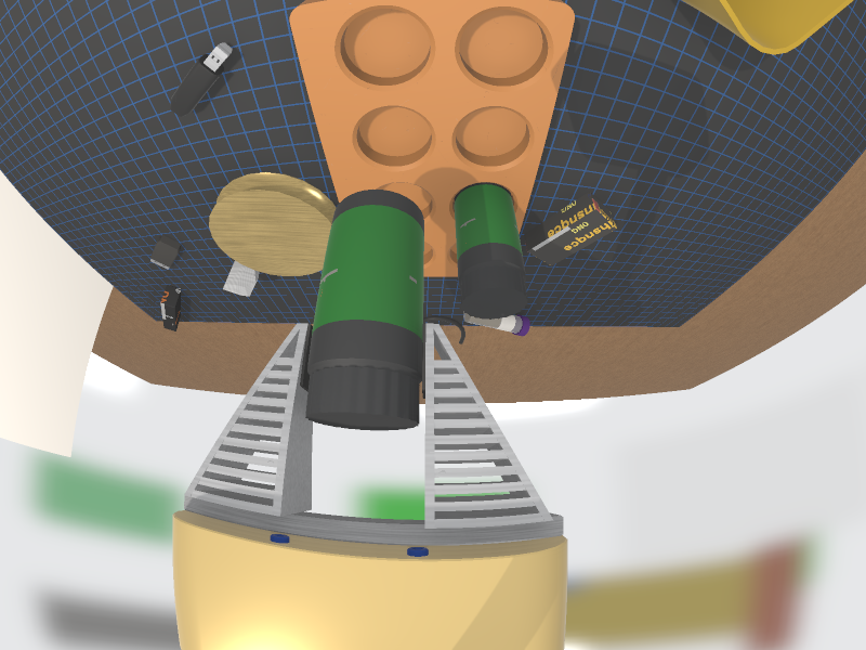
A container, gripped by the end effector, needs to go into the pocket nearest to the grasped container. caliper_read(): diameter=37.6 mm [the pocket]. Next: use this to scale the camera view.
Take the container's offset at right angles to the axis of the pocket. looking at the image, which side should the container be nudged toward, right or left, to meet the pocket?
right
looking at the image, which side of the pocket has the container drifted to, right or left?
left
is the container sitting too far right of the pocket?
no
